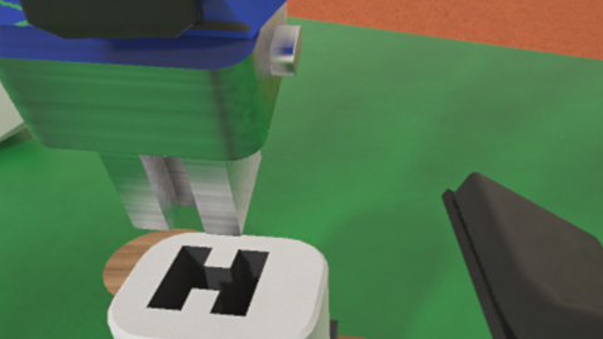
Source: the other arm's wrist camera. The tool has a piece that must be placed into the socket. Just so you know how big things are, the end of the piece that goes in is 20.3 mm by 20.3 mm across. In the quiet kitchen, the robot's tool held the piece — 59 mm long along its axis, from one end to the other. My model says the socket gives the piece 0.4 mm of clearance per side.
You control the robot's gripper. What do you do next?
Swing the piece's upper end 4 degrees right and 16 degrees to the far side, pivoting on its bottom. Shift the piece 1 mm left and 2 mm to the near side. Then push it straight in.

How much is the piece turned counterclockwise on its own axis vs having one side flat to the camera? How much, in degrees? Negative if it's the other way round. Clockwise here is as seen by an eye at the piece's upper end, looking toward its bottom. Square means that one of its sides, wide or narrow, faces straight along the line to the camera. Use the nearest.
-26
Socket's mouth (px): (211, 278)
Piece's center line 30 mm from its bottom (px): (162, 60)
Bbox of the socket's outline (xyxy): [146, 245, 269, 315]
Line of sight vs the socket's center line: 50 degrees
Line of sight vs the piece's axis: 44 degrees

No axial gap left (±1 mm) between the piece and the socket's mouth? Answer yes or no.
No
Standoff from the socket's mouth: 20 mm
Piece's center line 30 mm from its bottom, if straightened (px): (170, 35)
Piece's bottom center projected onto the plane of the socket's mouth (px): (217, 271)
